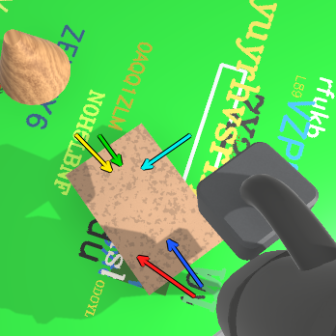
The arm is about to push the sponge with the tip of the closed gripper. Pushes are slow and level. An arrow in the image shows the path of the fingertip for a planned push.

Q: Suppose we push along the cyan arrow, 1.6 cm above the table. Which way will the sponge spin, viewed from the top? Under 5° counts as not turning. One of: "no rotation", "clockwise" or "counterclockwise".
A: counterclockwise
